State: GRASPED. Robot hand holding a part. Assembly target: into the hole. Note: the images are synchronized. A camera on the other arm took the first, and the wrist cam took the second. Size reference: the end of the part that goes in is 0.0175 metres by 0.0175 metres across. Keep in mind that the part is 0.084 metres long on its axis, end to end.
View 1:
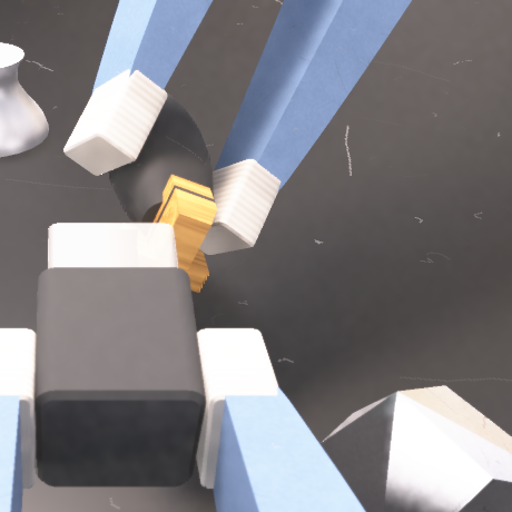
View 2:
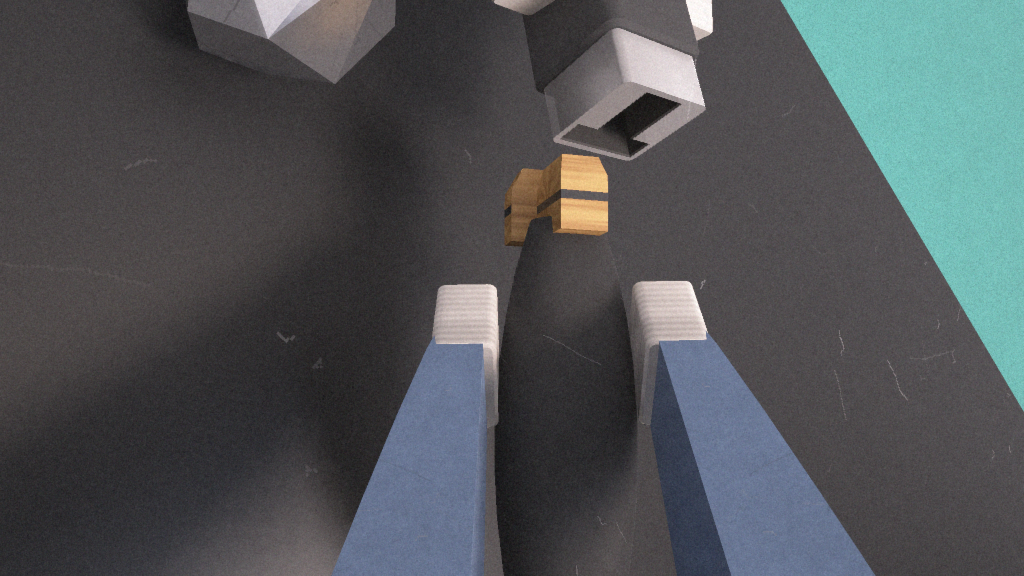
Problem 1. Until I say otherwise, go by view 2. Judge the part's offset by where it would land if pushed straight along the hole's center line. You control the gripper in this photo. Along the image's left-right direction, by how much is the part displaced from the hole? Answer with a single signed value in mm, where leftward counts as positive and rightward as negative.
+12 mm
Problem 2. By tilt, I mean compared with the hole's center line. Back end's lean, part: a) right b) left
b
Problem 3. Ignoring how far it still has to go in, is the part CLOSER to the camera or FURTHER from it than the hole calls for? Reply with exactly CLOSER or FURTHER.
CLOSER
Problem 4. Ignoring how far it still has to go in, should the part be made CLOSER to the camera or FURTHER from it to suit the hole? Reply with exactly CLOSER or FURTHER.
FURTHER
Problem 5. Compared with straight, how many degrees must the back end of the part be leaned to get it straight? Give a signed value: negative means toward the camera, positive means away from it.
-10°
